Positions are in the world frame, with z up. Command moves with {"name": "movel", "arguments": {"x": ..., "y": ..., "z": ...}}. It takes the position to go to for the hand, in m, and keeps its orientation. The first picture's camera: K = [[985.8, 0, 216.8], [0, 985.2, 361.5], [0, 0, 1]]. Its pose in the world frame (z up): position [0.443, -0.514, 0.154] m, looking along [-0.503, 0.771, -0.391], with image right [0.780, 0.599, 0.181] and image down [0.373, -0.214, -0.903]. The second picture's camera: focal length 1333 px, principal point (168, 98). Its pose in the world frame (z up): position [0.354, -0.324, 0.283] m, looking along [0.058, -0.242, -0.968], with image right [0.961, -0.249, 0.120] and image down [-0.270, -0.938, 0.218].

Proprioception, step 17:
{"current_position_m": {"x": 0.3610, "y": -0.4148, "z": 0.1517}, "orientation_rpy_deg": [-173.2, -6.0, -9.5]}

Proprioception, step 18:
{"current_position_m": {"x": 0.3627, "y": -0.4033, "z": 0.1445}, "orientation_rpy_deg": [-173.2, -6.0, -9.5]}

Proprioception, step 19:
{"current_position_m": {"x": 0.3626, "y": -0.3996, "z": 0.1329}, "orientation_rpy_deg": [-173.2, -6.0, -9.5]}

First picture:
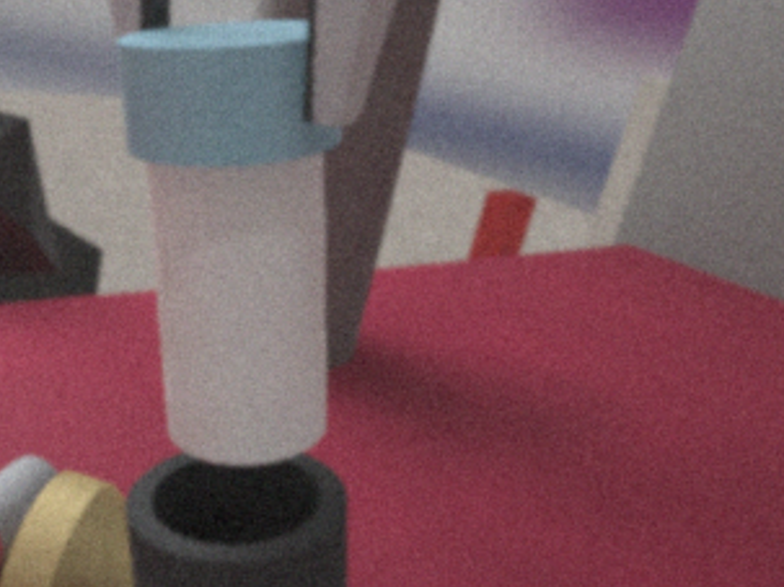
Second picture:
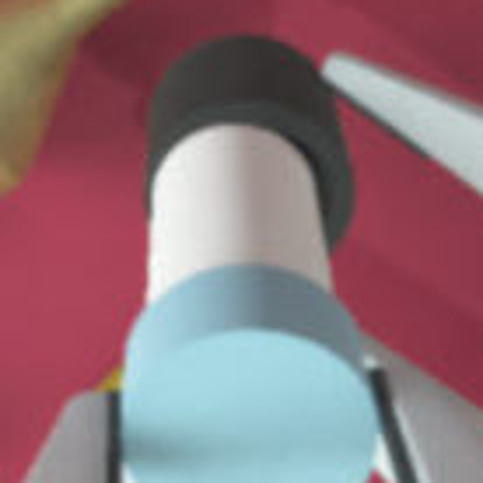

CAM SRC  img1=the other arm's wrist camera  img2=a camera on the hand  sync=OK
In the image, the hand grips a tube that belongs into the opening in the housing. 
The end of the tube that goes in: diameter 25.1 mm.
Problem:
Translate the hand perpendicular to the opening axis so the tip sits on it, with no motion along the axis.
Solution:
{"name": "movel", "arguments": {"x": 0.3643, "y": -0.4055, "z": 0.1323}}
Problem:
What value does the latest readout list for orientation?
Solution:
[-173.2, -6.0, -9.5]
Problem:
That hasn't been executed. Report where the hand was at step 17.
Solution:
{"x": 0.3610, "y": -0.4148, "z": 0.1517}
